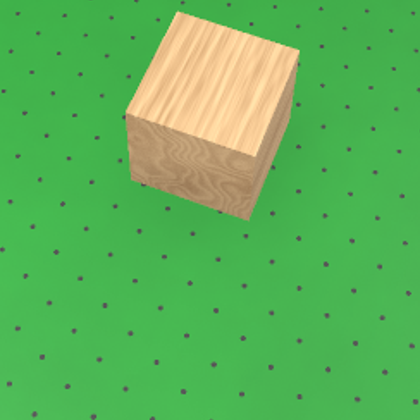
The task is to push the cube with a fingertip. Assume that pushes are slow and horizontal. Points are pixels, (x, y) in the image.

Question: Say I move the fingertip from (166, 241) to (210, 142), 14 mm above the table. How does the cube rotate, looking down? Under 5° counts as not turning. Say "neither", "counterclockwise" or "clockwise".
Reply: neither
